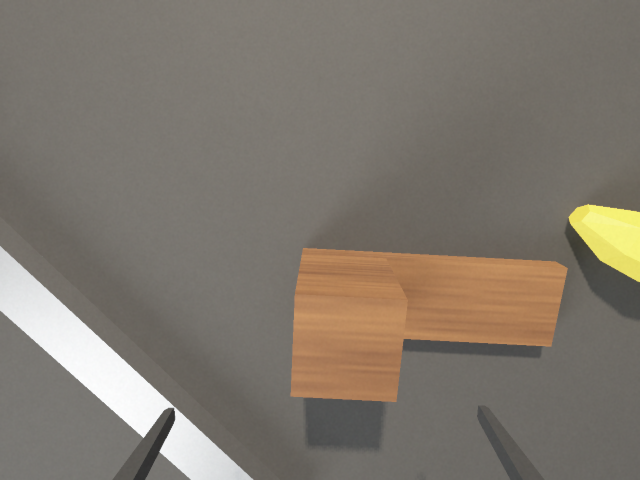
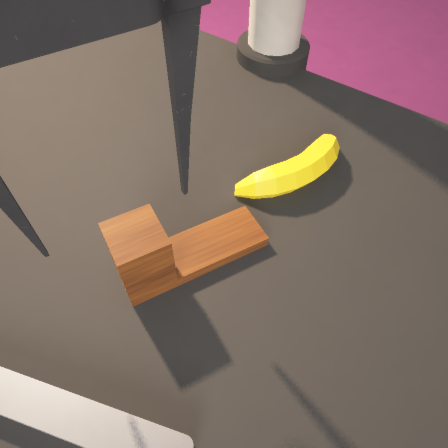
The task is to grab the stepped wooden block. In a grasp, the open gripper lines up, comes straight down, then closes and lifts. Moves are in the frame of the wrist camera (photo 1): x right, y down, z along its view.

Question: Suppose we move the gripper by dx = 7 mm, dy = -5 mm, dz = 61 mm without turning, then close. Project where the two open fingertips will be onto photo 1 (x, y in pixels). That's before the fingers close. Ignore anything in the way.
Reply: (239, 342) and (439, 340)

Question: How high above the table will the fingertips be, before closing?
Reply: 22 mm

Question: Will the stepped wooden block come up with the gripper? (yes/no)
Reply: yes

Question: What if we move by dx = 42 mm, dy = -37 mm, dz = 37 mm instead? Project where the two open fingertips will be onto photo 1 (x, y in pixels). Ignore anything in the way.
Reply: (320, 273) and (551, 271)

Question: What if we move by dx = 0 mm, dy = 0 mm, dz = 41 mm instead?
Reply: (212, 368) and (436, 366)

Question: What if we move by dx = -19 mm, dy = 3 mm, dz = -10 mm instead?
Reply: (87, 439) and (419, 437)

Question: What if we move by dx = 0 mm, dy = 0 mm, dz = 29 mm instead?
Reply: (203, 378) and (446, 376)

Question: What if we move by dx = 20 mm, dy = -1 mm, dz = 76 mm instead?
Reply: (274, 343) and (458, 341)

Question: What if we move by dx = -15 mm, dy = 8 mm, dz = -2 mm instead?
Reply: (117, 445) and (425, 443)
